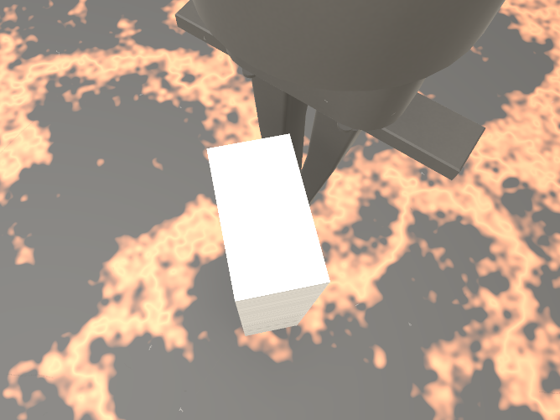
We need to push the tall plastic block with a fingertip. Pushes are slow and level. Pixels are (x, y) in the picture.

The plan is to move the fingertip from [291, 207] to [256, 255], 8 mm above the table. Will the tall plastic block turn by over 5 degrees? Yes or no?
Yes

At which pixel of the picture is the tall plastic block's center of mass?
[262, 257]

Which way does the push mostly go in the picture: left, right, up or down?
down
